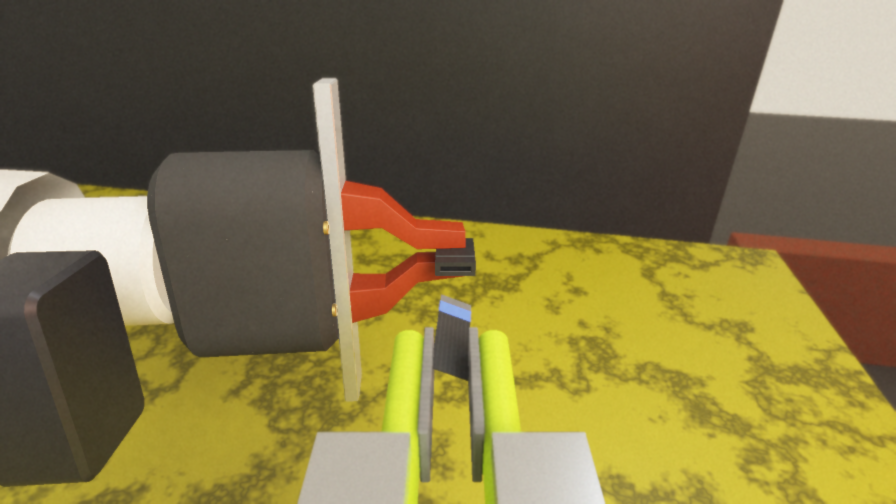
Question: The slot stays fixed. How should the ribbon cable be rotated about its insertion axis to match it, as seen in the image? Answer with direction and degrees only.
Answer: counterclockwise 21 degrees
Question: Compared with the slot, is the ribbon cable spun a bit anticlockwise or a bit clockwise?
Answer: clockwise
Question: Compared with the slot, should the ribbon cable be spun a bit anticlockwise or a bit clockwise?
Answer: anticlockwise
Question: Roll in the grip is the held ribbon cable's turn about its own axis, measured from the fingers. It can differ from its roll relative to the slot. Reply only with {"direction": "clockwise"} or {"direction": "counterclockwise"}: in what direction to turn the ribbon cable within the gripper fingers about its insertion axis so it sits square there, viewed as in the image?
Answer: {"direction": "counterclockwise"}
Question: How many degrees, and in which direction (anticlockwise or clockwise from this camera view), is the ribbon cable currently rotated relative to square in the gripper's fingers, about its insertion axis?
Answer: 21°, clockwise
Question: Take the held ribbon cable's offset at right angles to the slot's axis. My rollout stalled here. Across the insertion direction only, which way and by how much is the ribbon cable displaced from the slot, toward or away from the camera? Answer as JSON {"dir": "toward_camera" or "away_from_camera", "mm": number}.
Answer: {"dir": "toward_camera", "mm": 1.7}
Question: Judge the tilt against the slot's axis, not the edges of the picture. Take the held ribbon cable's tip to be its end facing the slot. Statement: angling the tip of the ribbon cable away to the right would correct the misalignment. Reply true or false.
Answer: false
